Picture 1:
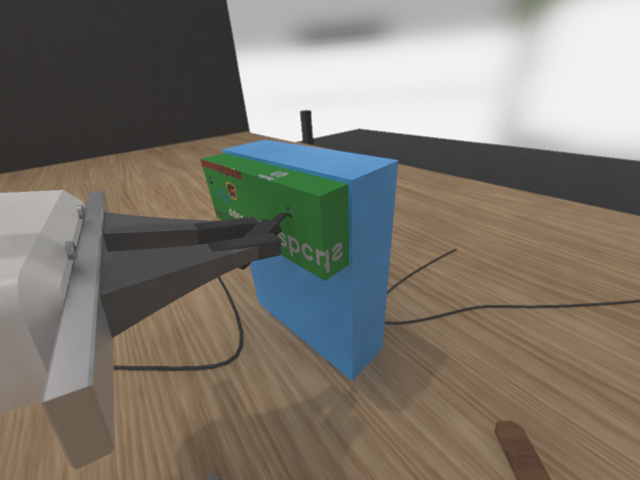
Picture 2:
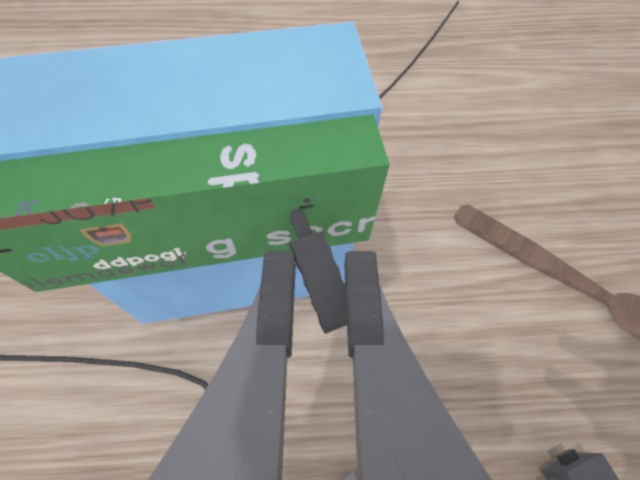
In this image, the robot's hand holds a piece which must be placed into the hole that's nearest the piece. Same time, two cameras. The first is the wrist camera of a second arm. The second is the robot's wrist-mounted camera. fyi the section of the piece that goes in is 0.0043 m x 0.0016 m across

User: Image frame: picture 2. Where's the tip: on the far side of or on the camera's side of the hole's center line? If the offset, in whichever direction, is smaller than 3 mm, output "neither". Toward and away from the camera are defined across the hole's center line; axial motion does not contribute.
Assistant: neither
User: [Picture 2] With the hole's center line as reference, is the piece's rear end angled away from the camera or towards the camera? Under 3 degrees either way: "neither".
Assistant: away
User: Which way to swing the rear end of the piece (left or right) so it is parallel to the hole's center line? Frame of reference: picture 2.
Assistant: left
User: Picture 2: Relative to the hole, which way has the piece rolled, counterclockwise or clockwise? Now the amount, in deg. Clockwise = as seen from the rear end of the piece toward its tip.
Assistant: Can't tell exactly from this view: somewhere between 4 degrees clockwise and 24 degrees counterclockwise. A closer look or another angle would help.
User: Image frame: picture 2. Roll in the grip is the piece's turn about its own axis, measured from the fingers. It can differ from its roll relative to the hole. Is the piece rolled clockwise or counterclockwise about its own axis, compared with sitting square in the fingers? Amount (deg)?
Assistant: Hard to tell from this view: somewhere between 17 degrees clockwise and 12 degrees counterclockwise. I'd look again from closer, or from another side.
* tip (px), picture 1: [283, 213]
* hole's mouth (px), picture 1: [289, 215]
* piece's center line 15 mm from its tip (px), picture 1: [264, 232]
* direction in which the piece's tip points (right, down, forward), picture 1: [0.52, -0.64, 0.57]
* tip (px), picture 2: [294, 210]
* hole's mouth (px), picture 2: [306, 206]
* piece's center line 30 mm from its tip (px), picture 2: [333, 307]
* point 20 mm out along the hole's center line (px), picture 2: [319, 269]
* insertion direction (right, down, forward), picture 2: [-0.18, -0.88, 0.45]
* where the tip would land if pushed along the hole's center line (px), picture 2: [294, 208]
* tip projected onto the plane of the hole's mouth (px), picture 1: [284, 213]
